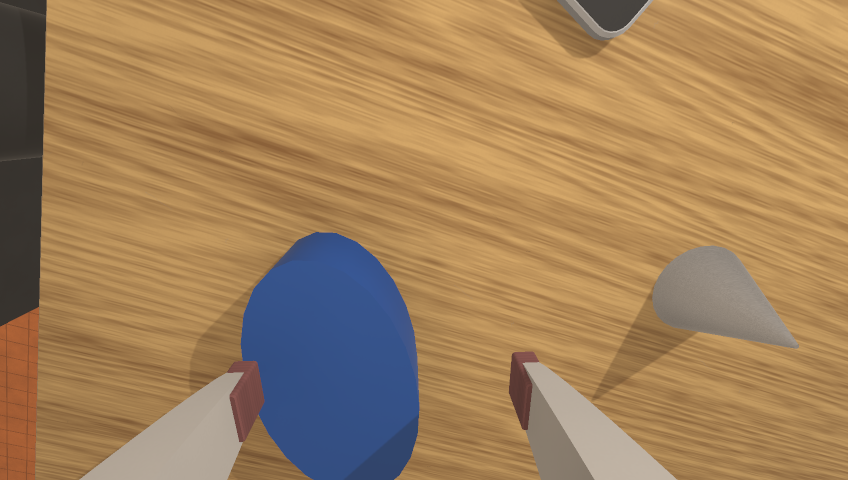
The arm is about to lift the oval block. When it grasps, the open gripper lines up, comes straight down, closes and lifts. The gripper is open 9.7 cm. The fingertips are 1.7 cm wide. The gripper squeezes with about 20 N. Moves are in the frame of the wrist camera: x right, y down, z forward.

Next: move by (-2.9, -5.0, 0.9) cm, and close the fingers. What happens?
It slips out as the fingers close.
